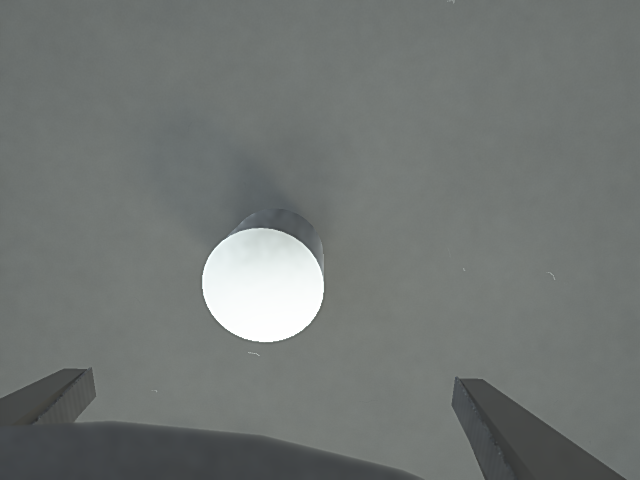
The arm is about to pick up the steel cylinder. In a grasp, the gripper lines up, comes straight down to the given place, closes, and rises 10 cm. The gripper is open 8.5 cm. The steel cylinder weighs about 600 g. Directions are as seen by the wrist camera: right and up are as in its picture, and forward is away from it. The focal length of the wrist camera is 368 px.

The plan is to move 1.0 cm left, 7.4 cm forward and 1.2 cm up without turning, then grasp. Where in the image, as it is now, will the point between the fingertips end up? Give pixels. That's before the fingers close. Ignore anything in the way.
[271, 292]

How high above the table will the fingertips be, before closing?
2.8 cm

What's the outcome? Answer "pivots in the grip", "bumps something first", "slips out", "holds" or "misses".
holds
